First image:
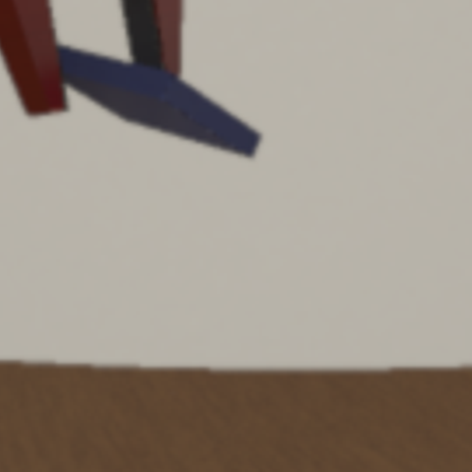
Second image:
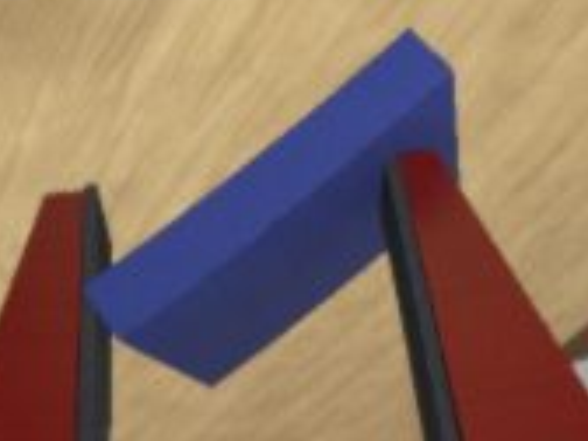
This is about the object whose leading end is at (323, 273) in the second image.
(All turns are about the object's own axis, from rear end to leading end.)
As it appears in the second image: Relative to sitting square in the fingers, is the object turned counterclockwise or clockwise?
counterclockwise
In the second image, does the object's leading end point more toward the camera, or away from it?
away
